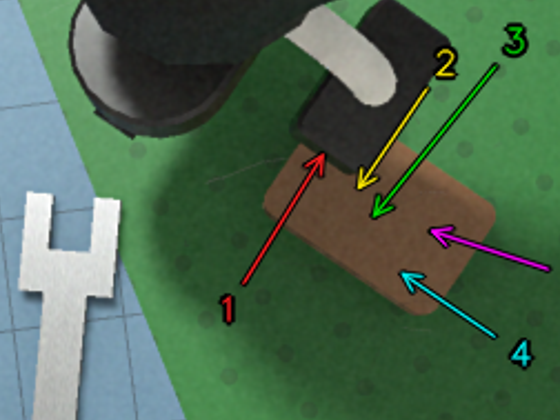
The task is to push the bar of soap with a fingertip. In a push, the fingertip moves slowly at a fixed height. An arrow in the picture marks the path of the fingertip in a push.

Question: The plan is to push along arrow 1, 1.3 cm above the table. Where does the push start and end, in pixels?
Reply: From (243, 283) to (322, 155)

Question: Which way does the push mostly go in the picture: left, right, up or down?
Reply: up

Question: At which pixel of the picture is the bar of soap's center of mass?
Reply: (377, 210)

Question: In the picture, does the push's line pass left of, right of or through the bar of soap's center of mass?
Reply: Left of it

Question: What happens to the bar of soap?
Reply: It slides, and turns clockwise by about 40° (seen from above).
